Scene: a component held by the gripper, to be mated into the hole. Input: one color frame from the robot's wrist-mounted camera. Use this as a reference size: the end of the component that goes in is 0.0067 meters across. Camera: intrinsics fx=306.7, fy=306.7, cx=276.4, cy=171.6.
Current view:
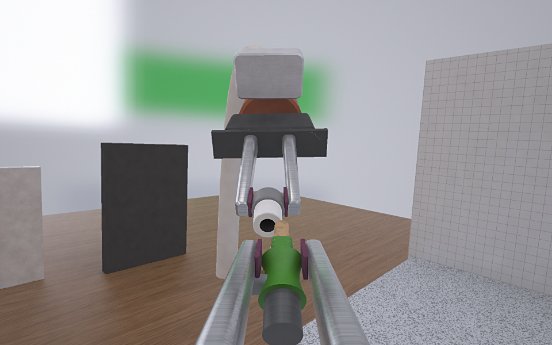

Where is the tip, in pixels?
(281, 225)

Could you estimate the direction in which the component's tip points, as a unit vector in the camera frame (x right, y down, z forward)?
[0.01, -0.49, 0.87]

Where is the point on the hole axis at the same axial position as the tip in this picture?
(267, 229)

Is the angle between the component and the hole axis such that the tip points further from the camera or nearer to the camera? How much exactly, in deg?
Nearer, 5°

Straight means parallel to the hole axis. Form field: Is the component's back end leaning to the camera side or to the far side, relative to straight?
The back end leans 5° to the far side.

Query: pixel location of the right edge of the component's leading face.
(288, 225)

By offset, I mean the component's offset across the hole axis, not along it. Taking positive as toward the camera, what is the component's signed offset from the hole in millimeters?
+2.0 mm

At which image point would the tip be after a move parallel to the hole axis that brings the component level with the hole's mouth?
(281, 222)

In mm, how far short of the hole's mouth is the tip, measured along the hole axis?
3.2 mm

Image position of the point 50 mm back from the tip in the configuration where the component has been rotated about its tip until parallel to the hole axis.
(285, 315)

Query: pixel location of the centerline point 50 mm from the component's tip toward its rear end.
(282, 324)

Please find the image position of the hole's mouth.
(267, 225)

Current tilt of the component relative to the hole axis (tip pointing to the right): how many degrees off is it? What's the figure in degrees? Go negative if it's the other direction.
1

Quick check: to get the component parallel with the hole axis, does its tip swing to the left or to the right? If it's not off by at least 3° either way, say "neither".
neither
